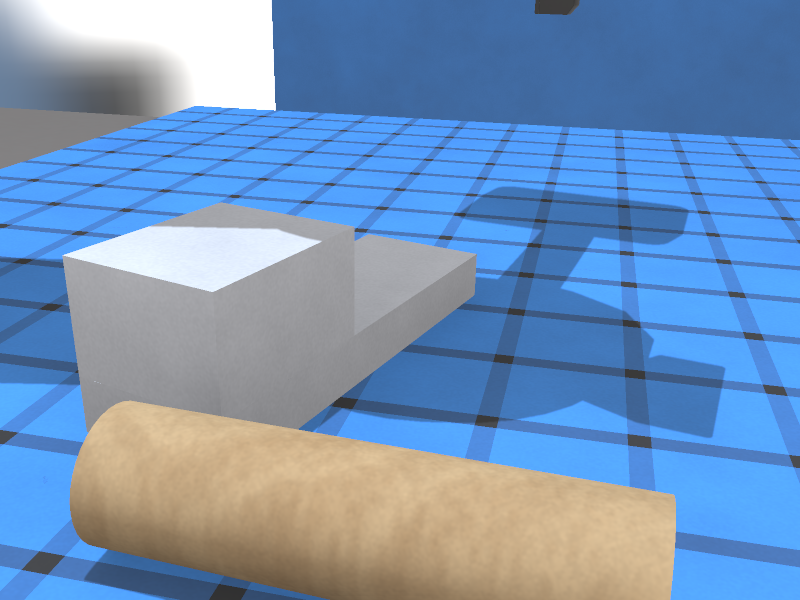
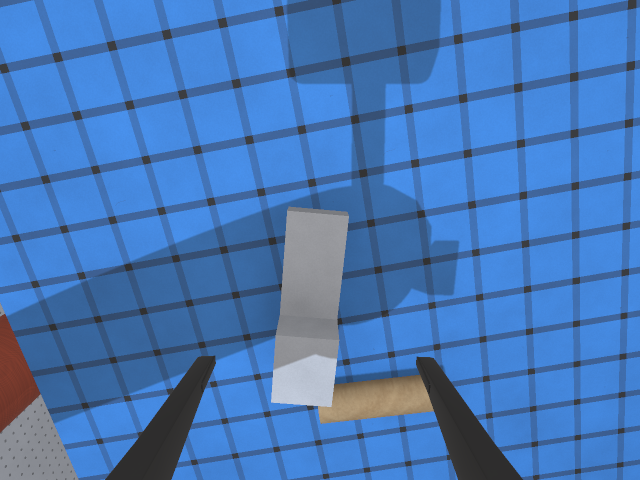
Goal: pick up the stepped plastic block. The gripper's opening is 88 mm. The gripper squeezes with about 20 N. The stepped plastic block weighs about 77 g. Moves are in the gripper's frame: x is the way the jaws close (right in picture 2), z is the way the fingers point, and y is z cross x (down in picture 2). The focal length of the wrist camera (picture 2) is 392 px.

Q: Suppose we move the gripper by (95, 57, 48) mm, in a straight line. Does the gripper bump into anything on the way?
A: No.

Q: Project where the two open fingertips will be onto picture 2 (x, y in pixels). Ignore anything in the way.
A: (401, 398) and (547, 398)

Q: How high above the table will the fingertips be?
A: 31 mm

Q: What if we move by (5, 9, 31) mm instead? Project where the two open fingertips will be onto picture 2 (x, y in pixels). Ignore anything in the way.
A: (242, 341) and (410, 342)

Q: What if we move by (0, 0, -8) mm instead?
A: (210, 370) and (420, 371)
